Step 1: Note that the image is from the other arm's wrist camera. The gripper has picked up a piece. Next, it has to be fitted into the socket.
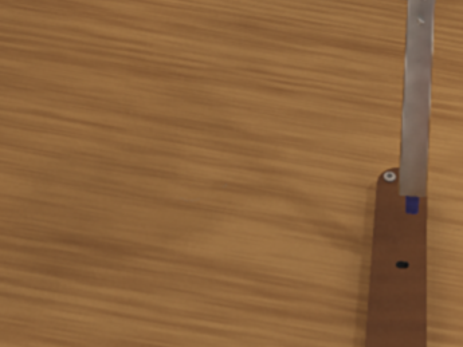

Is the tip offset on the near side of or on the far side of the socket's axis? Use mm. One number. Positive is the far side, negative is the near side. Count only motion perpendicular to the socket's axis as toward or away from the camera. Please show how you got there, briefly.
Tip at [411, 211], socket at [402, 264]
Gap along the axis ≈ 24.9 mm
Pushed straight in, it lands at [410, 261]
Its miss has a component of 3.5 px to the far side
Scale that way ≈ 2.65 px/mm
Offset = 3.5 / 2.65 = 1.3 mm
Final answer: 1.3

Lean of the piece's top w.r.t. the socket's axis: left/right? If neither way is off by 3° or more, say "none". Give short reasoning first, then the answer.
Tip at [411, 211]
30 mm back along its center line: [416, 102]
If it were straight, that would be at [414, 120]
The difference has a component of 1.8 px right
At about 4.65 px/mm, that's 1.8 / 4.65 = 0.4 mm
Its top leans asin(0.4 / 30) = 1° that way, so its tip points left
Final answer: none

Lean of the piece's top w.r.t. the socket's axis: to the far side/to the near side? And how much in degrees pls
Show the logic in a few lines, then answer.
If it were straight, the piece would be seen about 39° from end-on
It's seen about 52° from end-on
Its top leans 52 - 39 = 13° to the far side, so its tip points to the near side
Final answer: Far side, 13°

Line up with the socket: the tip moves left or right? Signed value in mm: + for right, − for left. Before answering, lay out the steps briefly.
Tip at [411, 211], socket at [402, 264]
Gap along the axis ≈ 24.9 mm
Pushed straight in, it lands at [410, 261]
Its miss has a component of 7.6 px right
Scale that way ≈ 3.14 px/mm
Offset = 7.6 / 3.14 = 2.4 mm
Final answer: -2.4
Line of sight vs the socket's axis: 32°
